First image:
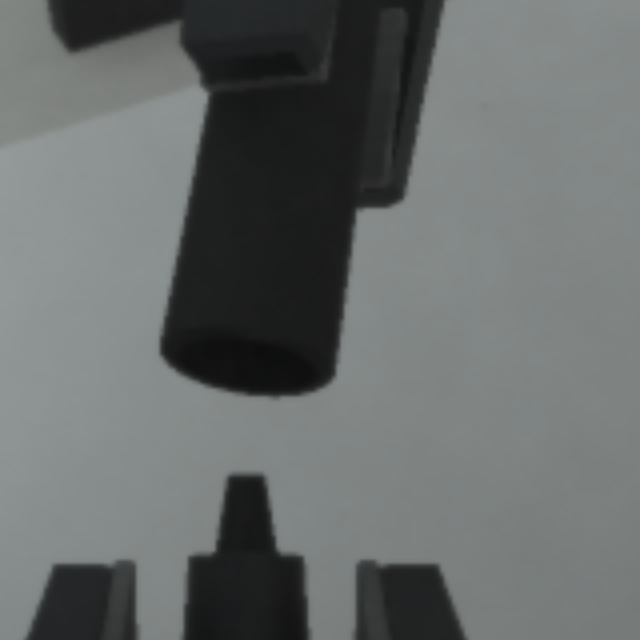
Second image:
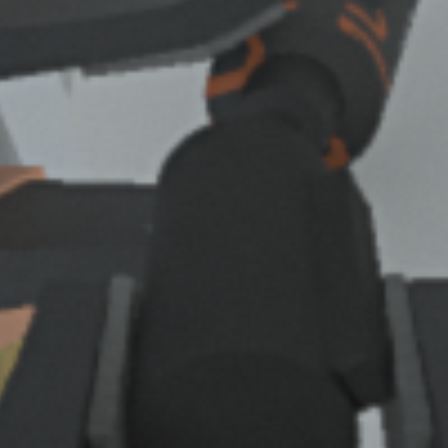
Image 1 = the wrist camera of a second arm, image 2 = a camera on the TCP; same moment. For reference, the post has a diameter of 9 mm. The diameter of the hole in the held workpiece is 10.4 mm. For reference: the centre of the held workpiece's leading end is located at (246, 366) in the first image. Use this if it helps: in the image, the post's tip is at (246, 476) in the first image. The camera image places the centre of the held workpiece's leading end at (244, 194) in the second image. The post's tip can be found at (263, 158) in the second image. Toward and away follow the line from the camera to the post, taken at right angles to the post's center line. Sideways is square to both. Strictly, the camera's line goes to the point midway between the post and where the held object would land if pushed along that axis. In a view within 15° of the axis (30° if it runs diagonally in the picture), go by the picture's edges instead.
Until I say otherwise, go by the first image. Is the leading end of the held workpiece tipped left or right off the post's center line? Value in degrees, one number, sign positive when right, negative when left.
-9
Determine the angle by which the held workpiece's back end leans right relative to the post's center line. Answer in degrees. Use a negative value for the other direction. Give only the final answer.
9
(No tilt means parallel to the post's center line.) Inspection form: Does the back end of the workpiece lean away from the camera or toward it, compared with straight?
The back end leans 7° away from the camera.
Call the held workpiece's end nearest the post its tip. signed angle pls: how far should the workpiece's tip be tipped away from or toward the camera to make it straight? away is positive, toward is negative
+7°
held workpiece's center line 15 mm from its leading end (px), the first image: (275, 189)
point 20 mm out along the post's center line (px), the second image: (212, 255)
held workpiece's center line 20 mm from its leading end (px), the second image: (243, 332)
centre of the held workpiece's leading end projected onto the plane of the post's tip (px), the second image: (263, 158)
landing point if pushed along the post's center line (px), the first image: (246, 476)
